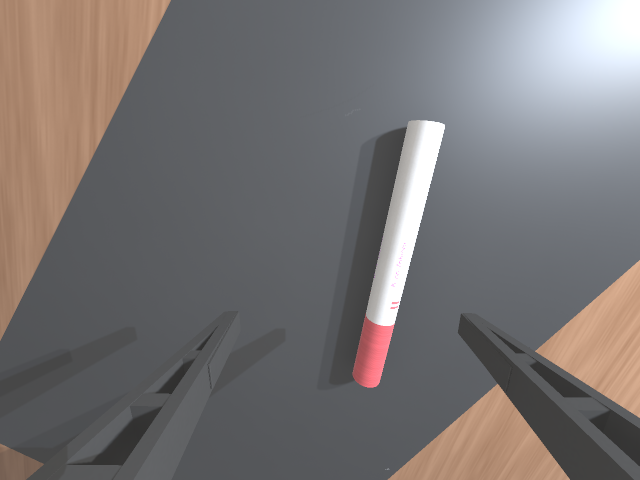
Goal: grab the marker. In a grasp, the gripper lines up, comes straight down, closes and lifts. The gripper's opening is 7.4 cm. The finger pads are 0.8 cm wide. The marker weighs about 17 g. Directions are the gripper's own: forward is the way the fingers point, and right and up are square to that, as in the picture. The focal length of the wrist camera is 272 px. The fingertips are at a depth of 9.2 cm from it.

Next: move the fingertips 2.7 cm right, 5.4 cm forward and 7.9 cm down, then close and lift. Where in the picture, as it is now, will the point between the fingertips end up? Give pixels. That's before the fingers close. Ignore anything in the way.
[379, 385]

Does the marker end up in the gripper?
No.
